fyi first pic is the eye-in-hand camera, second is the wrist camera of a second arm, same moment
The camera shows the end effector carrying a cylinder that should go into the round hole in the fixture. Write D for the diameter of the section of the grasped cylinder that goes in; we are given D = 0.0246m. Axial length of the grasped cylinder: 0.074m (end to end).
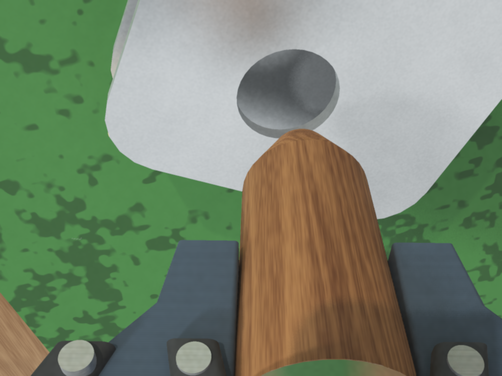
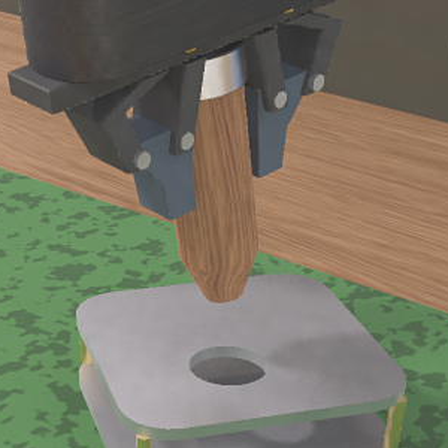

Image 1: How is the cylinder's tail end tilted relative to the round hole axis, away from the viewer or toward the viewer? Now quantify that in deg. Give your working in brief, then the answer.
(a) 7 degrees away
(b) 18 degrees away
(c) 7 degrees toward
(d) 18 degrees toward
If it were straight, the cylinder would be seen about 40° from end-on
It's seen about 33° from end-on
Its tail end leans 40 - 33 = 7° toward the viewer, so its tip points away from the viewer
So: c
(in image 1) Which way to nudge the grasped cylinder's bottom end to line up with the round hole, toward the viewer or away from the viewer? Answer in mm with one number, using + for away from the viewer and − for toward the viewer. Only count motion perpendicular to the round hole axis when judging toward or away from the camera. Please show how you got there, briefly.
Image 1: tip at (300, 152), round hole at (288, 96)
Image 2: tip at (224, 293), round hole at (228, 365)
Let g be the gap along the axis, d the offset away from image 1's camera, and s the offset to the right in image 1
s ≈ -1.1 mm
In image 1 it looks 12.3 mm out along the axis: 0.56 g + 0.83 d + 0.01 s = 12.3
In image 2 it looks 22.3 mm out along the axis: 0.87 g - 0.24 d + 0.43 s = 22.3
Solving: g = 25.5 mm, d = -2.4 mm
So: 2.4
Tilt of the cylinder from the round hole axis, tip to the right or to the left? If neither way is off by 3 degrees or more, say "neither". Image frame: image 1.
right
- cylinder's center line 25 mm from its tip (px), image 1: (308, 227)
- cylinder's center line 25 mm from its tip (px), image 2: (215, 218)
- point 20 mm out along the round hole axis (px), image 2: (231, 310)
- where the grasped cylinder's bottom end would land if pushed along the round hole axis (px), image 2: (220, 364)
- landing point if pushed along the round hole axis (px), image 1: (281, 90)
